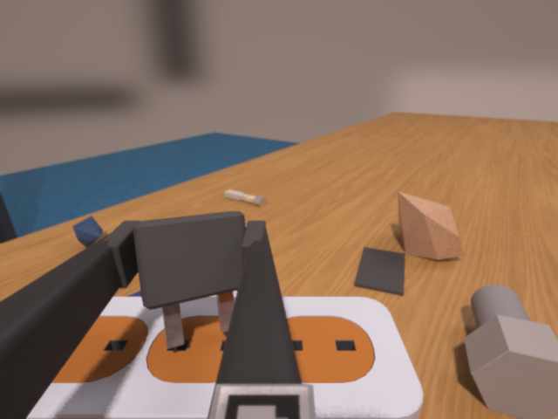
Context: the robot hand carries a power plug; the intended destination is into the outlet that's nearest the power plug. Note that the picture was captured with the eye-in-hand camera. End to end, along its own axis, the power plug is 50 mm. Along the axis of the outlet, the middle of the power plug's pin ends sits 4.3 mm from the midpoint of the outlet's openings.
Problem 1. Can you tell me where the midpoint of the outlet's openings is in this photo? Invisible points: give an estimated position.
(204, 345)
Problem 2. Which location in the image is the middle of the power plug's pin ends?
(203, 337)
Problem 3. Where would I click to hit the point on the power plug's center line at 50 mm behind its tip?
(189, 217)
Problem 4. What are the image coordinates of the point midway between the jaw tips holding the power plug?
(197, 239)
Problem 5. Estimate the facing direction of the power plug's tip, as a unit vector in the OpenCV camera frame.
[0.10, 0.99, 0.06]
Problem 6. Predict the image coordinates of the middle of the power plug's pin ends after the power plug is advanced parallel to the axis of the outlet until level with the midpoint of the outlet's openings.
(204, 345)
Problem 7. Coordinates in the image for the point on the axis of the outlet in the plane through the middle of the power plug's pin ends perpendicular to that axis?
(203, 337)
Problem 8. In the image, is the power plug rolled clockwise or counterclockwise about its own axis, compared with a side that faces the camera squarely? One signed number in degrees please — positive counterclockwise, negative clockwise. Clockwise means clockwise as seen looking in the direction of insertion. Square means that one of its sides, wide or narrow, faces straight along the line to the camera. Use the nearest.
9.9
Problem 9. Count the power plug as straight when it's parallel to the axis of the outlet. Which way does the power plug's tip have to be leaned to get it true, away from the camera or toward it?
Away
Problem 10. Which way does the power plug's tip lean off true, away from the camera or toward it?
Toward
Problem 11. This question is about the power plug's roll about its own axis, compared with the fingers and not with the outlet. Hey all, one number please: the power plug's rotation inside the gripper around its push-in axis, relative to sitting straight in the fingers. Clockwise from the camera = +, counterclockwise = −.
-27.0°
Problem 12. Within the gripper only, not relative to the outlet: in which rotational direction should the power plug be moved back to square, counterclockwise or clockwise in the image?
Clockwise
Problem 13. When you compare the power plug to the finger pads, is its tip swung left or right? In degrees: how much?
right, 5.5°
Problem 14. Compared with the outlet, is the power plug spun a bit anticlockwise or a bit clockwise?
anticlockwise
